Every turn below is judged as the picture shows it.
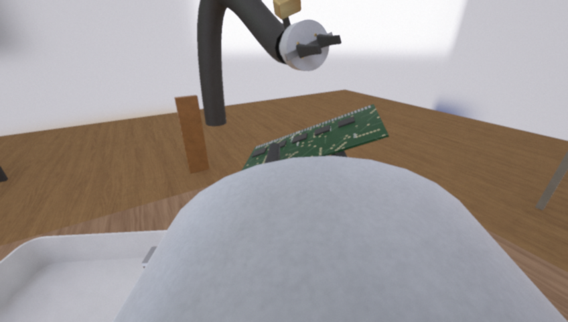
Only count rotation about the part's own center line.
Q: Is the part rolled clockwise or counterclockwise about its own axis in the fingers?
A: Counterclockwise
